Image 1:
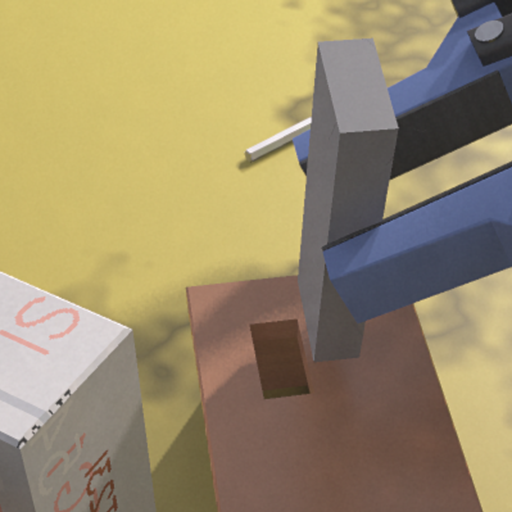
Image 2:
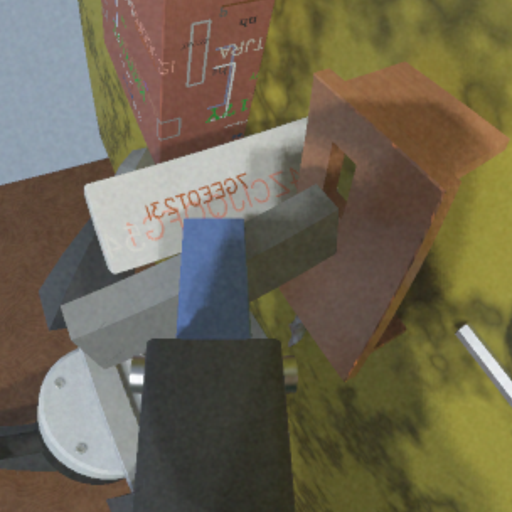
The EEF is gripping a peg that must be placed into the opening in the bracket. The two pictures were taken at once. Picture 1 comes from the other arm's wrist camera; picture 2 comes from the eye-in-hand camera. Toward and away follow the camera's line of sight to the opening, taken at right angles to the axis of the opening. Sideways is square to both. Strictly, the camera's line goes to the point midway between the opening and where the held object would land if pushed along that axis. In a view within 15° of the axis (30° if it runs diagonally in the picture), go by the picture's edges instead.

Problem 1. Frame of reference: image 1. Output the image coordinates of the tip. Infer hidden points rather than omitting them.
(327, 318)
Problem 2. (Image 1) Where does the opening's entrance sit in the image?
(281, 357)
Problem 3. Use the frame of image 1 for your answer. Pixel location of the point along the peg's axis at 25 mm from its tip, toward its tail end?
(339, 225)
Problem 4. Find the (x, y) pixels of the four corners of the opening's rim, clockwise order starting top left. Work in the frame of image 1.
(249, 324), (297, 318), (314, 393), (263, 399)
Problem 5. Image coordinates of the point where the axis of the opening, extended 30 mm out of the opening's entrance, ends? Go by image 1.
(280, 228)
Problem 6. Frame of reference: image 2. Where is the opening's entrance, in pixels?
(337, 182)
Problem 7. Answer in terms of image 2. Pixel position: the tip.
(326, 220)
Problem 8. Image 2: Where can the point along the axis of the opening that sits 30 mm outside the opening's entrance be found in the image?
(217, 229)
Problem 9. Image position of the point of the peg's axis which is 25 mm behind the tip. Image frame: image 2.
(220, 278)
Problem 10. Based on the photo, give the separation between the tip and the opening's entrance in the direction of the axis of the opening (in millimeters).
8.7
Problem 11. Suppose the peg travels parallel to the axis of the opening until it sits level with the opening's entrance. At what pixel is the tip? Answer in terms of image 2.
(358, 205)
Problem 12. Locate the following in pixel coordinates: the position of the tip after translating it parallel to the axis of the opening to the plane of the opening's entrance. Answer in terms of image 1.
(326, 352)
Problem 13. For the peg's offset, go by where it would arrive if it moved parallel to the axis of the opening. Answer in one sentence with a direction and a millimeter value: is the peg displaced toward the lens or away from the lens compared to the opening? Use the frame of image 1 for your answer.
It is displaced 1.4 mm away from the lens.
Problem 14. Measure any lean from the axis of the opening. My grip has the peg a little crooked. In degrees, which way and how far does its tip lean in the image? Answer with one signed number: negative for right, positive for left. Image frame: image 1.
3°
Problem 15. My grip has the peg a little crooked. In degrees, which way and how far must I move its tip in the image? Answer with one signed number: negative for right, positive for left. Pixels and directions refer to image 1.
-3°
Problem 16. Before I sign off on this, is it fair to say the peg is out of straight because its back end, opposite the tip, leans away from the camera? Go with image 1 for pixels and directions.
No
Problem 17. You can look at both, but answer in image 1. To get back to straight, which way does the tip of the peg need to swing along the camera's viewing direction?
Toward the camera
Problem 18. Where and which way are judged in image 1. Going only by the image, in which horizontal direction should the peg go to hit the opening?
Leftward
